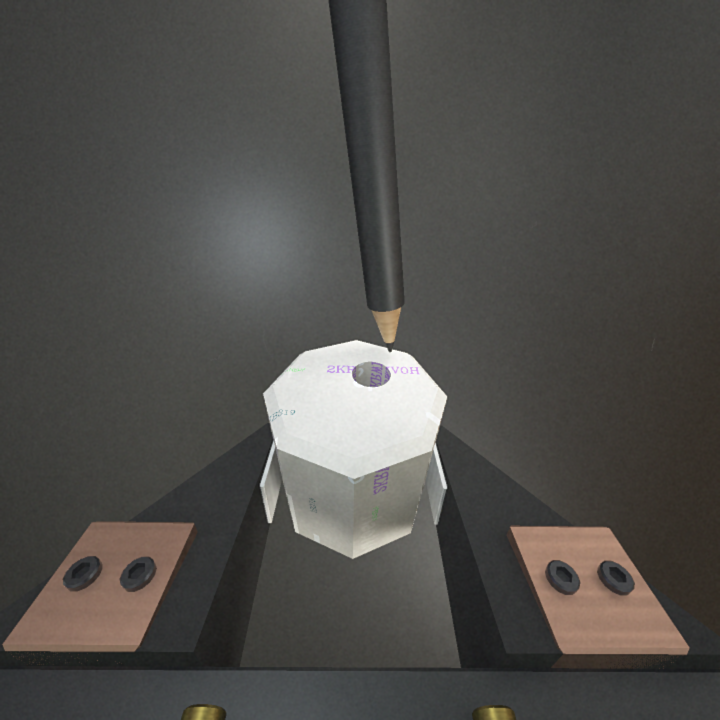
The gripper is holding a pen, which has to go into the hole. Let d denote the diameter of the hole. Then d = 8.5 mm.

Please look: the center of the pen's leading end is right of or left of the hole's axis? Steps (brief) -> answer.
Leading end at [390, 351], hole at [371, 373]
Gap along the axis ≈ 1.3 mm
Pushed straight in, it lands at [389, 355]
Its miss has a component of 17.1 px right
Scale that way ≈ 4.47 px/mm
Offset = 17.1 / 4.47 = 3.8 mm
Final answer: Right

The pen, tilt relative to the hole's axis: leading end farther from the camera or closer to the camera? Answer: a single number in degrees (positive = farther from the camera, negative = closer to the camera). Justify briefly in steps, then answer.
If it were straight, the pen would be seen about 53° from end-on
It's seen about 58° from end-on
Its rear end leans 58 - 53 = 5° farther from the camera, so its leading end points closer to the camera
Final answer: -5

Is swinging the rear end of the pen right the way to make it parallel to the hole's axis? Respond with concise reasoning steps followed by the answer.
Leading end at [390, 351]
50 mm back along its center line: [363, 66]
If it were straight, that would be at [418, 57]
The difference has a component of 55.6 px left
At about 7.05 px/mm, that's 55.6 / 7.05 = 7.9 mm
Its rear end leans asin(7.9 / 50) = 9° that way, so its leading end points right
Final answer: Yes

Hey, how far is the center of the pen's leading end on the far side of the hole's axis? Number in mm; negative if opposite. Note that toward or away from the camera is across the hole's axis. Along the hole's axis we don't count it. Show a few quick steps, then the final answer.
Leading end at [390, 351], hole at [371, 373]
Gap along the axis ≈ 1.3 mm
Pushed straight in, it lands at [389, 355]
Its miss has a component of 19.4 px farther from the camera
Scale that way ≈ 2.81 px/mm
Offset = 19.4 / 2.81 = 6.9 mm
Final answer: 6.9
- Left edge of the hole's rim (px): [351, 372]
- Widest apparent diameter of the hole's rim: 39 px
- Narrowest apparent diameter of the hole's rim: 25 px
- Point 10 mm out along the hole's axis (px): [373, 335]
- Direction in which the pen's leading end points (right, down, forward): [0.13, 0.84, 0.53]
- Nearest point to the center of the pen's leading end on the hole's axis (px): [371, 369]
